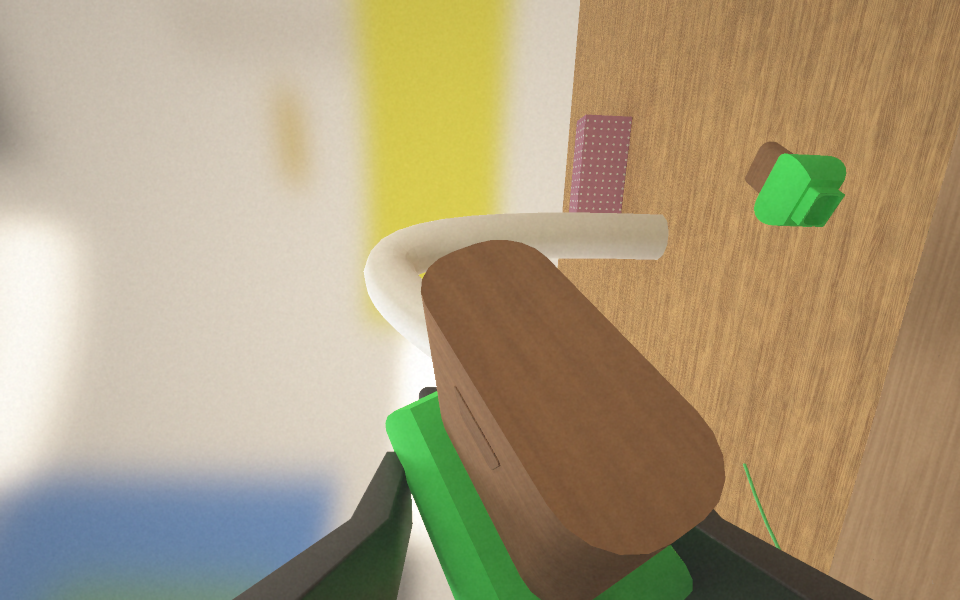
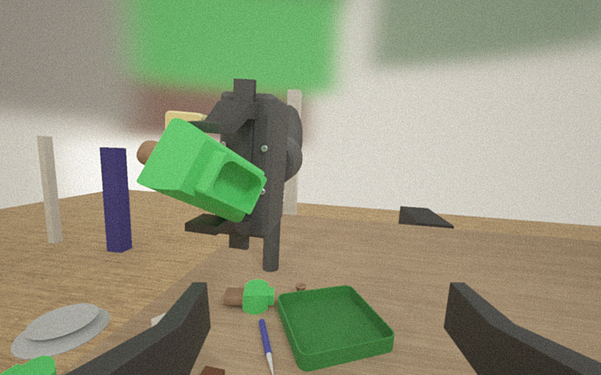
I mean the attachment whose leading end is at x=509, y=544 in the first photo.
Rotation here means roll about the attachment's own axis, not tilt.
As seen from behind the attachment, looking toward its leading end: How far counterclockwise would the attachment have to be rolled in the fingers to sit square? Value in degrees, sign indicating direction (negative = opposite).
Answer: -28

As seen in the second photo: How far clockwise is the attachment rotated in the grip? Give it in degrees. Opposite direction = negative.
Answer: 28

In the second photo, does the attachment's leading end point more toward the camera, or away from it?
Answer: toward

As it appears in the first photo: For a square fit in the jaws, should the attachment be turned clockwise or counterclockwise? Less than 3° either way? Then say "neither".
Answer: clockwise
